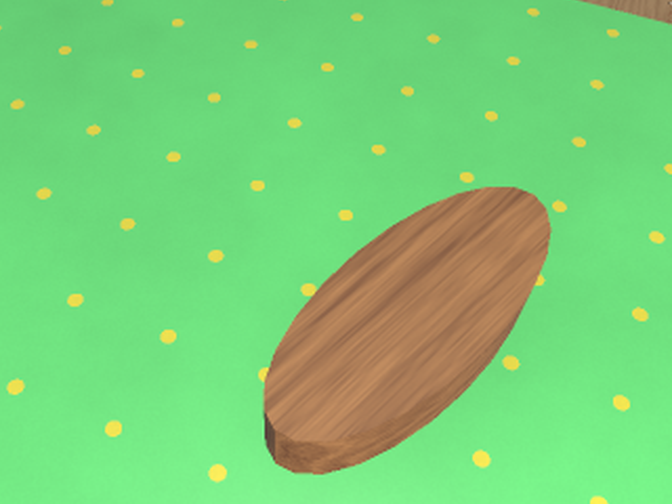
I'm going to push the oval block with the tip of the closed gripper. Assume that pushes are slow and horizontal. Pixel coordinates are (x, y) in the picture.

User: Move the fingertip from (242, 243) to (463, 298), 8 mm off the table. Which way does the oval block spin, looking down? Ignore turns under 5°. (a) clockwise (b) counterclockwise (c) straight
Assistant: a
